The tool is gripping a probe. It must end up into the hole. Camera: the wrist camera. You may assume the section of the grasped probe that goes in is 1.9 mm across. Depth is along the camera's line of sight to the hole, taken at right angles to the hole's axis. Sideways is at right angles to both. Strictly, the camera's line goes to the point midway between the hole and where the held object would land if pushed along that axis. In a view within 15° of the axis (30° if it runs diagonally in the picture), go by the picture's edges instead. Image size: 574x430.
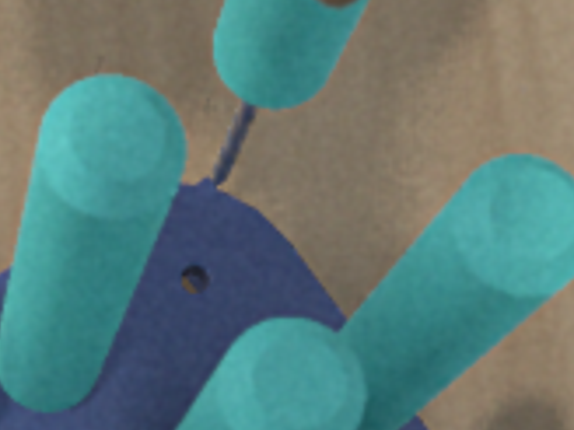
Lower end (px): (215, 185)
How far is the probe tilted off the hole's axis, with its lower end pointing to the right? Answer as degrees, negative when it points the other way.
+1
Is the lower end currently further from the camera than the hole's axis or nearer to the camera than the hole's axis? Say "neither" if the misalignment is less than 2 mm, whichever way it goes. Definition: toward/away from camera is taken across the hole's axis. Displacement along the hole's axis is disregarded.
Further
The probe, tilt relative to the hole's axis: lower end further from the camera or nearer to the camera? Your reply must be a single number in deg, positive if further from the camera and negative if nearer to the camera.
+2
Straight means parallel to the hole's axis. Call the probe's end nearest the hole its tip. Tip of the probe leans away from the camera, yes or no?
Yes
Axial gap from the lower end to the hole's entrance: 8.3 mm
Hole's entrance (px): (196, 279)
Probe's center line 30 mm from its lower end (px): (275, 45)
